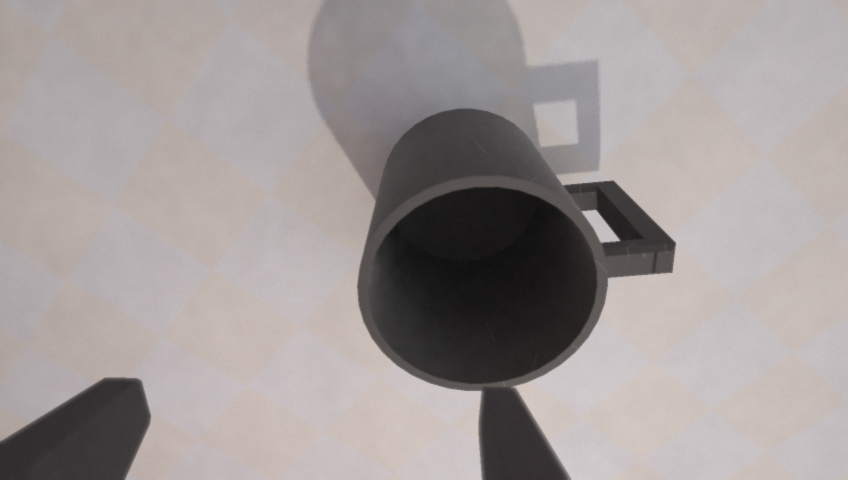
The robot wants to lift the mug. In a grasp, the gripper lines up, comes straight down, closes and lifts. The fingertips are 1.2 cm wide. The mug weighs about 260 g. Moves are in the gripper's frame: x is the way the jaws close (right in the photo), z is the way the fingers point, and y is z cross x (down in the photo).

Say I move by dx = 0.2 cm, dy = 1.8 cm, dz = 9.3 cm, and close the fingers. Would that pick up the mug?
Yes.
